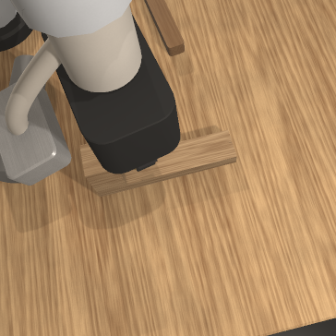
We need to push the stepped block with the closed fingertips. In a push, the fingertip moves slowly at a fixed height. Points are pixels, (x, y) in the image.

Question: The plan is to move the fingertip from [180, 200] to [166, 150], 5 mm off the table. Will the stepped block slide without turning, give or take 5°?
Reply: No.

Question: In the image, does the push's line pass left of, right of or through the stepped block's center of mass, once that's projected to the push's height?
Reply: Right of it
